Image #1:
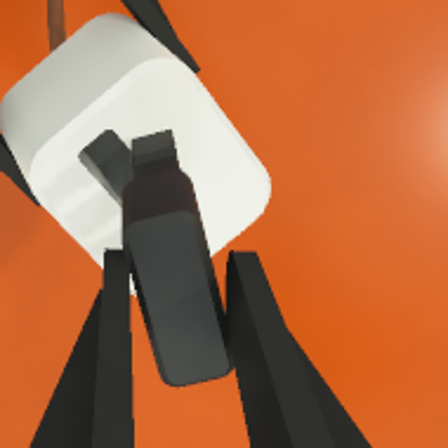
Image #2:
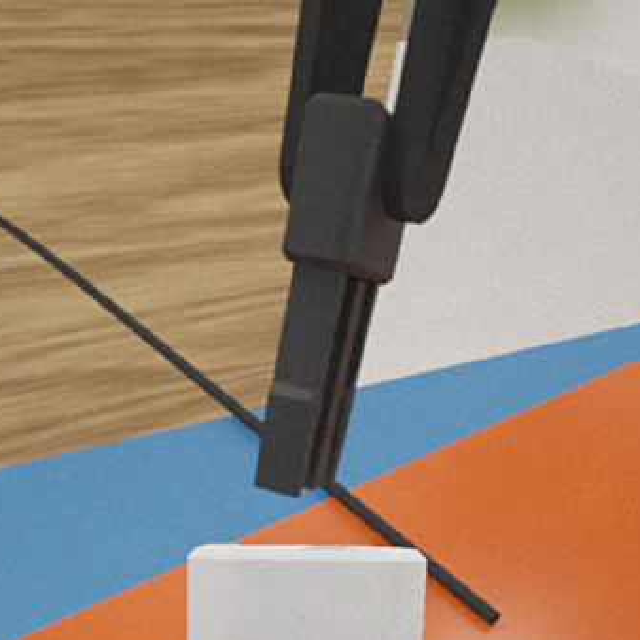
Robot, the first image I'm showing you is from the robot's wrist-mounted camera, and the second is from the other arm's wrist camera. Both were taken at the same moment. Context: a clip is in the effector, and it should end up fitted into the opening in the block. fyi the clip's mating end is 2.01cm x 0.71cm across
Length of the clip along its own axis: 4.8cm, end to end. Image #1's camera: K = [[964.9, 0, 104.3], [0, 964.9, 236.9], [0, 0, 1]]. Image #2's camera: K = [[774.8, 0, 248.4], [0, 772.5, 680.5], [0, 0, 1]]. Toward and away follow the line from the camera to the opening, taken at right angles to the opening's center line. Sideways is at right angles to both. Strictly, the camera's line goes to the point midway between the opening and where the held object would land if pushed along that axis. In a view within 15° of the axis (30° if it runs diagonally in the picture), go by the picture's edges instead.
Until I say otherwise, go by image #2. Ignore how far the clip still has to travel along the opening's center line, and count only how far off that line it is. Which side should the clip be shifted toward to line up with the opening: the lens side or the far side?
the far side
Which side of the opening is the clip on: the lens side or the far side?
the lens side
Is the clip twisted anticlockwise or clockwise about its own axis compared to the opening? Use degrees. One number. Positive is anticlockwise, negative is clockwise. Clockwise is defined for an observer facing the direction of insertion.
-23
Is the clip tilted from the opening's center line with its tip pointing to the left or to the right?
Left
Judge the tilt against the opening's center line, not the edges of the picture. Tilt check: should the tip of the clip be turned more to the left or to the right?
right
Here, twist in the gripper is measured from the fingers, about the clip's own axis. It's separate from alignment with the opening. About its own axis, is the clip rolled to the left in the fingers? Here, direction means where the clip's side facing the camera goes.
No
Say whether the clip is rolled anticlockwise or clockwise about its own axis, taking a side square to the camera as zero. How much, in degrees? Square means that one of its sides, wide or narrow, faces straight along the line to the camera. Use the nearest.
19° clockwise
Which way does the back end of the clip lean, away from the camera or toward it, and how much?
Toward the camera, 15 degrees.
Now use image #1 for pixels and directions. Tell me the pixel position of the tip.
(164, 183)
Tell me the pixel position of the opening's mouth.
(126, 180)
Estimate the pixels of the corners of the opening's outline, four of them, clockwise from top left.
(74, 155), (109, 125), (175, 203), (141, 230)
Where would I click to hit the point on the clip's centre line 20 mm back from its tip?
(169, 225)
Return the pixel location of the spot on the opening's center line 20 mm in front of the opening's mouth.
(163, 230)
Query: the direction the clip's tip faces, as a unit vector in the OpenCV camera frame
[0.01, -0.38, 0.93]
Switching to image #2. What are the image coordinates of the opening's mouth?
(325, 548)
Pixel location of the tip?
(295, 484)
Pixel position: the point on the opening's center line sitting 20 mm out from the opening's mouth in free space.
(329, 417)
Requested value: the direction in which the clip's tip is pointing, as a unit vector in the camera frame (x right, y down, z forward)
[-0.18, 0.88, 0.44]
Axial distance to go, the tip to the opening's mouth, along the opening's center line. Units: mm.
9.8 mm
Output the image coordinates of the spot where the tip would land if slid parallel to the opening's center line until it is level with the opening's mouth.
(294, 547)
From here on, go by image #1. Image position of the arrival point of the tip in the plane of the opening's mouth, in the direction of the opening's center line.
(146, 160)
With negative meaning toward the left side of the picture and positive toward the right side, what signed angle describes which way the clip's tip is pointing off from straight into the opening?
+10°
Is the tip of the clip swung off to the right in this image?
Yes.
